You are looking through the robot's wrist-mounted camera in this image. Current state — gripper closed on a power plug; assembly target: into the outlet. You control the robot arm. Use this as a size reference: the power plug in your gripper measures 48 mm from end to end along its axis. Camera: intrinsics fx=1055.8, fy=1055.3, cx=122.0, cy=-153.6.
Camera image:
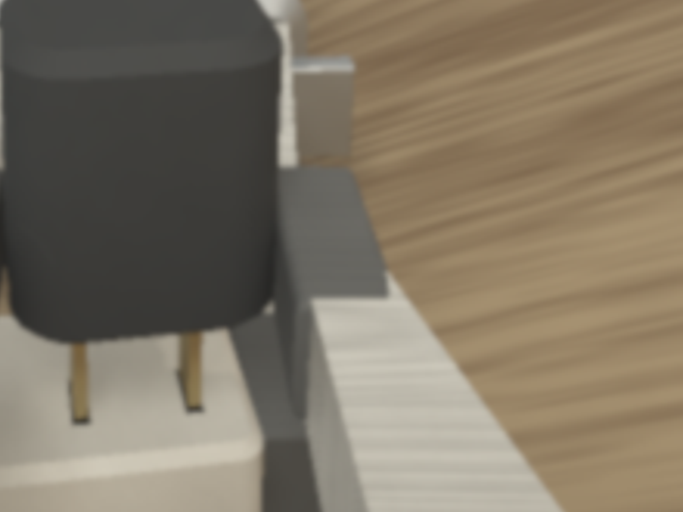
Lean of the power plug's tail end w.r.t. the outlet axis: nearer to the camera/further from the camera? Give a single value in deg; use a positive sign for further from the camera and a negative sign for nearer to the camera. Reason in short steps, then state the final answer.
Leading end at (134, 393)
30 mm back along its center line: (134, 159)
If it were straight, that would be at (134, 159)
The difference has a component of 0.0 px further from the camera
At about 5.09 px/mm, that's 0.0 / 5.09 = 0.0 mm
Its tail end leans asin(0.0 / 30) = 0° that way
=> 0
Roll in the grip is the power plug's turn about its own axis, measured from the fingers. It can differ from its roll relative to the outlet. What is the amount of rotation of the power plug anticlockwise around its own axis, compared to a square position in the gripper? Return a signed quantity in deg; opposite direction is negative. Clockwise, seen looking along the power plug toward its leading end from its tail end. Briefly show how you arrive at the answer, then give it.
Across its leading end, its midline runs from (72, 399) to (195, 387)
Square in the fingers, that would run from (72, 392) to (196, 393)
So it's rolled about 8° anticlockwise
=> 8
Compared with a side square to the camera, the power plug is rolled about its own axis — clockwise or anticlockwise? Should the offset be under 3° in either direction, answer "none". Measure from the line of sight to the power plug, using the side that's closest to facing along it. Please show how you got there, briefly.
Across its leading end, its midline runs from (72, 399) to (195, 387)
Square to the camera, that would run from (72, 393) to (196, 393)
So it's rolled about 8° anticlockwise
=> Anticlockwise
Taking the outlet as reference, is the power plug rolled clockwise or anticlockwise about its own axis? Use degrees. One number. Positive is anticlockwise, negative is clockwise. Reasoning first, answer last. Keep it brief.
Across its leading end, its midline runs from (72, 399) to (195, 387)
Matched to the outlet, that would run from (72, 399) to (195, 387)
So it's rolled about 0°
=> 0
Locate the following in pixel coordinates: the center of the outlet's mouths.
(134, 395)
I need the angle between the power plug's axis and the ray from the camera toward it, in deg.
48°
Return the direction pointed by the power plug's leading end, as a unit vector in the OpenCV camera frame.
[0.00, 0.97, 0.26]
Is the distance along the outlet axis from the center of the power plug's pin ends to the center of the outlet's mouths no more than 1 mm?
Yes
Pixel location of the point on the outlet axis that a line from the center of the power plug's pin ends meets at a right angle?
(134, 394)
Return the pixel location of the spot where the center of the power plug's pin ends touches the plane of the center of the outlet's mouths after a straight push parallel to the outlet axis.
(134, 394)
